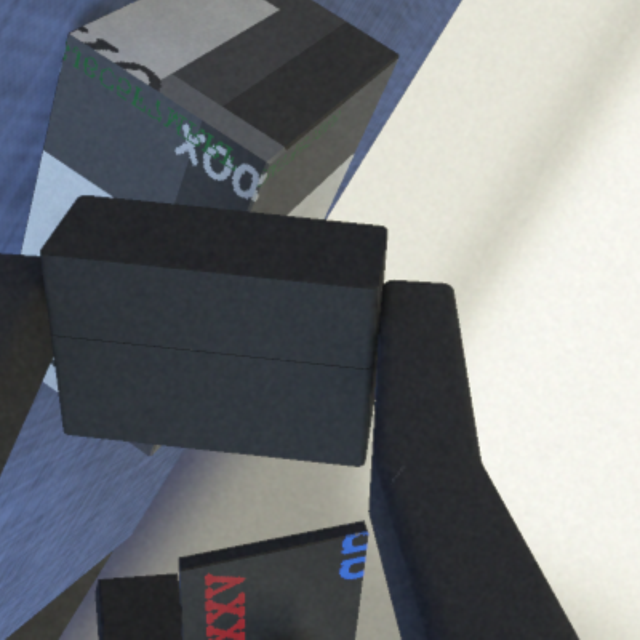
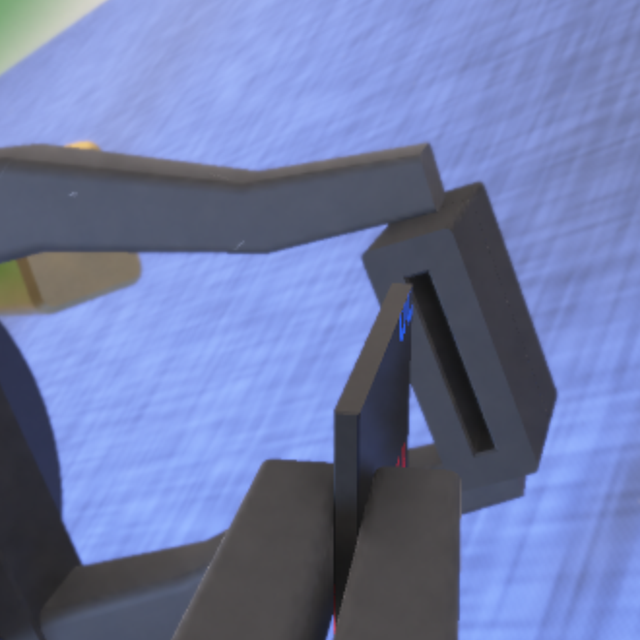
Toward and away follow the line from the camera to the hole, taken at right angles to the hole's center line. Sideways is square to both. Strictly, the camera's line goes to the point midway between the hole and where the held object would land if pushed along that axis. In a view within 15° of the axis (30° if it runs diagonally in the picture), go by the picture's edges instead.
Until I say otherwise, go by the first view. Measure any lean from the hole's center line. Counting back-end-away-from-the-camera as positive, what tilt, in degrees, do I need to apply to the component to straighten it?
-5 degrees
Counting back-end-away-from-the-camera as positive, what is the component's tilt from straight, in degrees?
5 degrees
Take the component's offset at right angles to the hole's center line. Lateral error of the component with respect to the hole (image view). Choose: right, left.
Right
